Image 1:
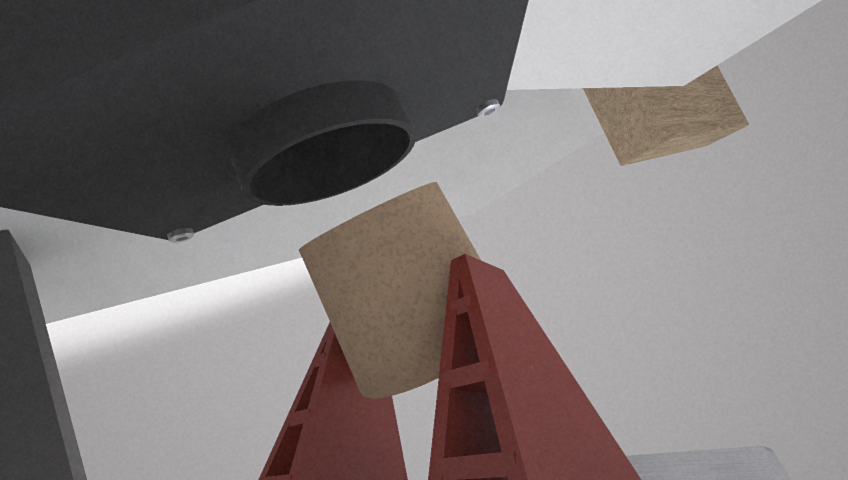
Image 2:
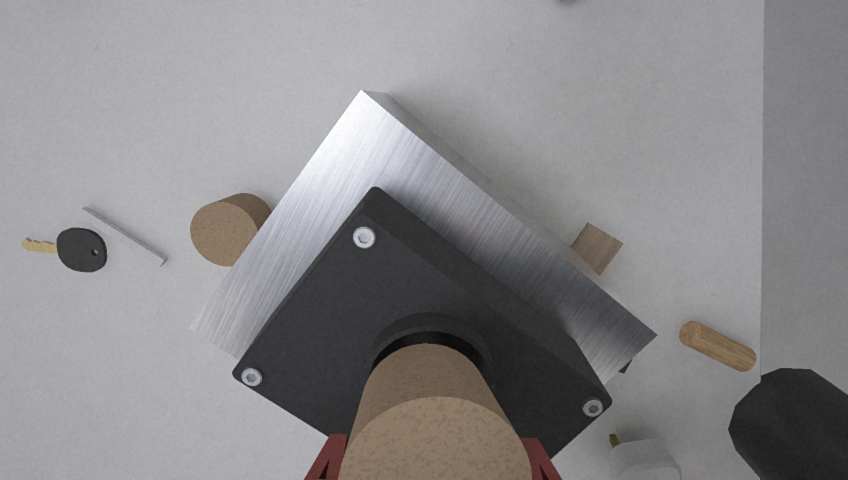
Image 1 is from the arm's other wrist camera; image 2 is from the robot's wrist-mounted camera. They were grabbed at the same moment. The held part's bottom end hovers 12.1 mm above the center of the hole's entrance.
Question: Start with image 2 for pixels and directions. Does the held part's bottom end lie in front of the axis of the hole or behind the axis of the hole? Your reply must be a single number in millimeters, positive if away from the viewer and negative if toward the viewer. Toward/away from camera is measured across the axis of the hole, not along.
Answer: -3.2

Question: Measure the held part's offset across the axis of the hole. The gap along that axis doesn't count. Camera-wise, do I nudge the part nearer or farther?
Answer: farther

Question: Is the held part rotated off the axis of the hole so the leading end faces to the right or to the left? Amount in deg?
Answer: 3.3° left

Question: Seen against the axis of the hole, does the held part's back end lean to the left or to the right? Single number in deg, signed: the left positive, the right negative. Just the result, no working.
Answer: -3.3

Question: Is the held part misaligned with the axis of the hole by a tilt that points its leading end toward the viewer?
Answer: No
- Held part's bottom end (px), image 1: (369, 216)
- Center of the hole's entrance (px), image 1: (333, 167)
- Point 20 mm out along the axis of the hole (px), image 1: (367, 256)
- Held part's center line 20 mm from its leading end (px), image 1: (412, 301)
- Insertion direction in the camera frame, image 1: [-0.37, -0.92, 0.14]
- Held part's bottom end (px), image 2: (425, 404)
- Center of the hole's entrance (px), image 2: (429, 385)
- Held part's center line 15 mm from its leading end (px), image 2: (429, 438)
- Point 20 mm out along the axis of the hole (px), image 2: (430, 437)
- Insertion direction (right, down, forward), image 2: [-0.01, -0.31, 0.95]
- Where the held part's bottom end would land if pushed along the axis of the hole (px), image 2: (425, 375)
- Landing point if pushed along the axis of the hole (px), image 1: (348, 164)

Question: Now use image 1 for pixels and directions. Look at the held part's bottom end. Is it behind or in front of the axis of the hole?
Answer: Behind

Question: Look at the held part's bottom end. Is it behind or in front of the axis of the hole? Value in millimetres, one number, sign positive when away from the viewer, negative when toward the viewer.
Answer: 1.3
